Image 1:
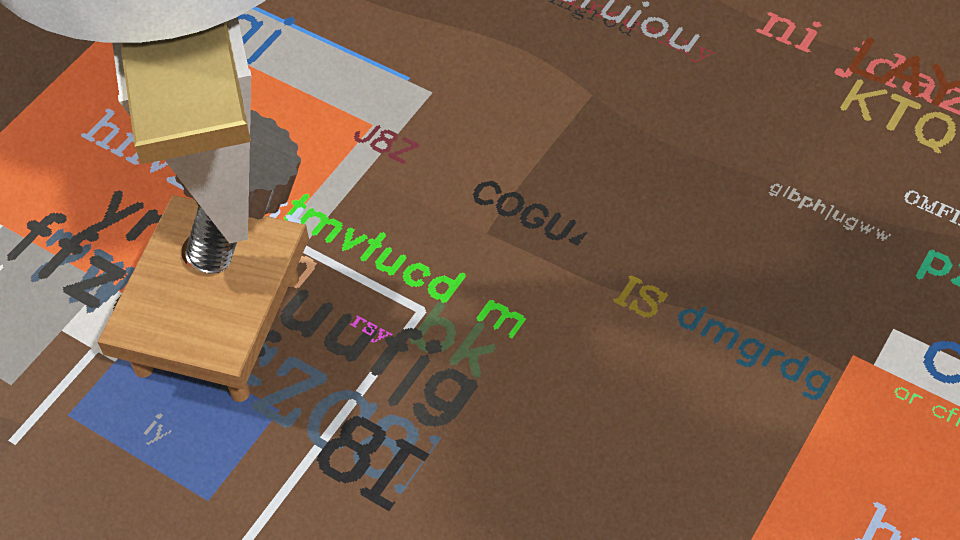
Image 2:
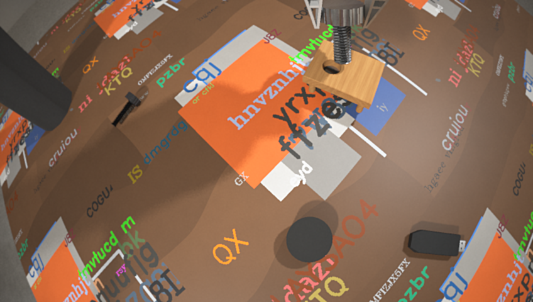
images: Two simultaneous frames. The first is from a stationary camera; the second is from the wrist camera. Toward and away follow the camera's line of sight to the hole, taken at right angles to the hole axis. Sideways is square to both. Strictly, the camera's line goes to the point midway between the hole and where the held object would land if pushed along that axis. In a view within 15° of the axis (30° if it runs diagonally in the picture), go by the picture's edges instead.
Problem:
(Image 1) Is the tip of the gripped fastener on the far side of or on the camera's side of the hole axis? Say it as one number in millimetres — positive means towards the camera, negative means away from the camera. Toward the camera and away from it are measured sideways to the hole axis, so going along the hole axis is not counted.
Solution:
7
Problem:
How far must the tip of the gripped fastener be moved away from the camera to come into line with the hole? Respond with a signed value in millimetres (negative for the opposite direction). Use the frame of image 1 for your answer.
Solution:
7
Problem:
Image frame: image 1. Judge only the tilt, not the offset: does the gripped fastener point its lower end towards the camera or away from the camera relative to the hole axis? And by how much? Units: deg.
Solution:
towards, 1 degree
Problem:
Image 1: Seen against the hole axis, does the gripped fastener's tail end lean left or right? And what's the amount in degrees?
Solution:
right, 23 degrees
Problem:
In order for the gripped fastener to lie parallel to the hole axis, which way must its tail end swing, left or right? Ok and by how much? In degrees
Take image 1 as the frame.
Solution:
left, 23 degrees
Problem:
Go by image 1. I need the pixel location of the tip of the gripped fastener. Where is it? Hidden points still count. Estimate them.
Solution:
[207, 257]
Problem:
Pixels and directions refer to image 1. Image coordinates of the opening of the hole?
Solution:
[206, 249]
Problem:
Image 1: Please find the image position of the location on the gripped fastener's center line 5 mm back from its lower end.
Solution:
[211, 244]
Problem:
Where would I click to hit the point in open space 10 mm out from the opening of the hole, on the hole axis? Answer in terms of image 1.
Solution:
[199, 227]
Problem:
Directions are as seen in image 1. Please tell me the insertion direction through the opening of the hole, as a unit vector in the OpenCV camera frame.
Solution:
[0.02, 0.57, 0.82]
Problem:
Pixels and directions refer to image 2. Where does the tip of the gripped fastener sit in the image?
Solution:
[342, 60]
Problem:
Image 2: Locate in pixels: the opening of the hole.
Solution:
[331, 66]
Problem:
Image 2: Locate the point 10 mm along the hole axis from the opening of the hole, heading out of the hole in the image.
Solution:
[333, 57]
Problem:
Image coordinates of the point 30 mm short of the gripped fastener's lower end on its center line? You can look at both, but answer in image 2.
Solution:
[341, 18]
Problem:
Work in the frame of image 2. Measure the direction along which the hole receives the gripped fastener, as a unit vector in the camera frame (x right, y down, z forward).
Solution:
[0.11, 0.34, 0.93]
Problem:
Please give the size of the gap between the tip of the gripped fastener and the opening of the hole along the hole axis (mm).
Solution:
5 mm
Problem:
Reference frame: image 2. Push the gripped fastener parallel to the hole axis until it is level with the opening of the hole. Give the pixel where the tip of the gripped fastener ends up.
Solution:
[341, 65]
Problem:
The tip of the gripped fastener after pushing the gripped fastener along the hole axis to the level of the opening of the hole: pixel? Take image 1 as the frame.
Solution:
[211, 269]
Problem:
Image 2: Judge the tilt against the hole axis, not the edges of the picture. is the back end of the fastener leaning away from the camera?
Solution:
yes
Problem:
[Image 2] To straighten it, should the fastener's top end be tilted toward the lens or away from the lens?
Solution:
Toward the lens, 20 degrees.
